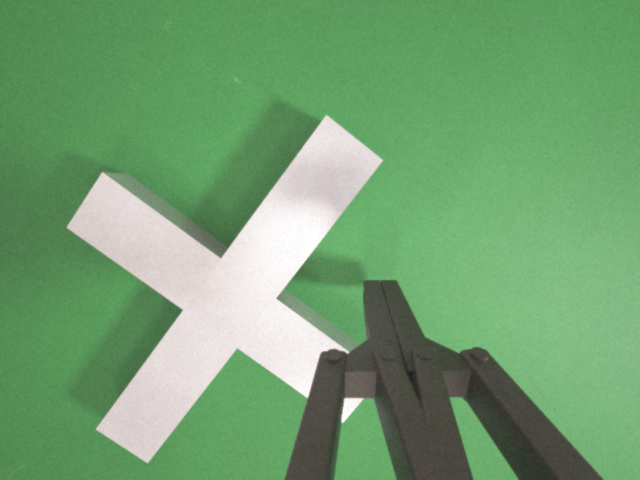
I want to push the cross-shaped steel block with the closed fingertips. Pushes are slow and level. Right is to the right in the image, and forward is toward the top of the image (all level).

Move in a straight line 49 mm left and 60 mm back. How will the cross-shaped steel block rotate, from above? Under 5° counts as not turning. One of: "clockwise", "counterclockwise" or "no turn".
clockwise
